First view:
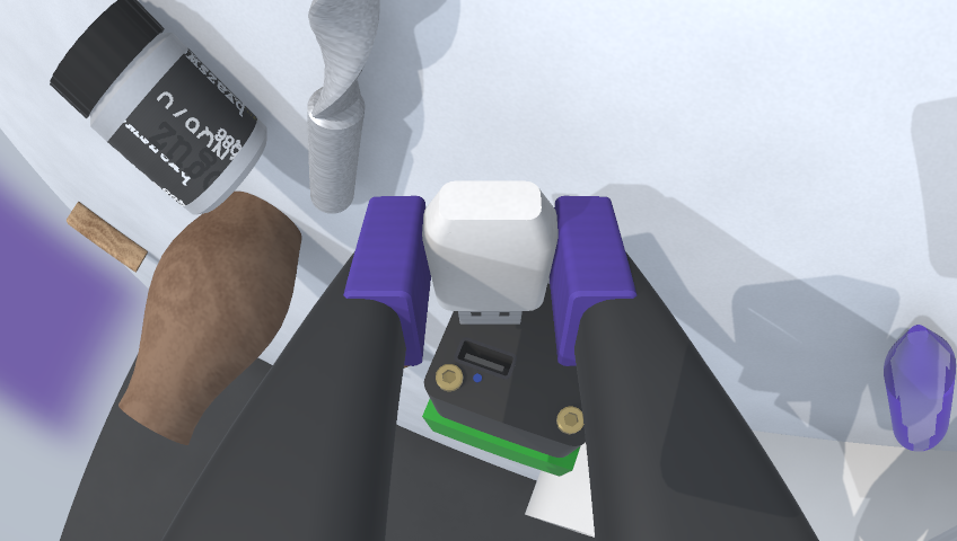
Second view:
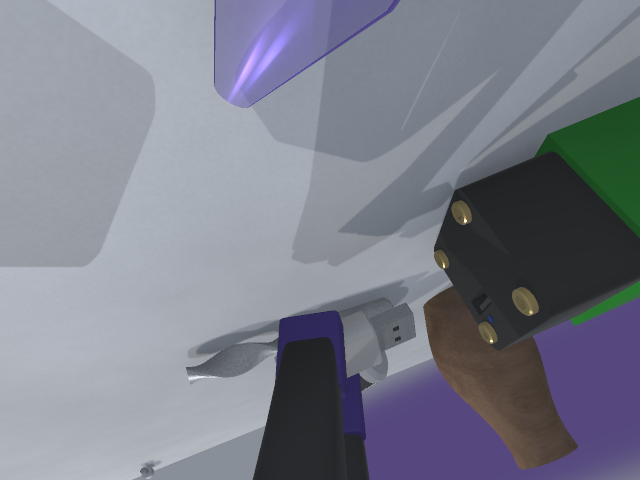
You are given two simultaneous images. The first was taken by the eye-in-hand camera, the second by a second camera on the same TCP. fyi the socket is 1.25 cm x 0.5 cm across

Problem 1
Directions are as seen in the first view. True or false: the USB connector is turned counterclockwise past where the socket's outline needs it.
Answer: True
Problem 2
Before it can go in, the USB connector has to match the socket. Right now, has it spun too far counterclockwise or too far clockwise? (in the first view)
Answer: counterclockwise
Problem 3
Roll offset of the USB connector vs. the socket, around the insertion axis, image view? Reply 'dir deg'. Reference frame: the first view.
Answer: ccw 20
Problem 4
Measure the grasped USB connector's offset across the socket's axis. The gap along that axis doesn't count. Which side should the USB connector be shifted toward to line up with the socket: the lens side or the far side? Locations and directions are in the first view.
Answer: the lens side
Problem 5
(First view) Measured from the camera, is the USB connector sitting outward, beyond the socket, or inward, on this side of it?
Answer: Outward
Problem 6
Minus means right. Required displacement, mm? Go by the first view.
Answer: 1.1 mm
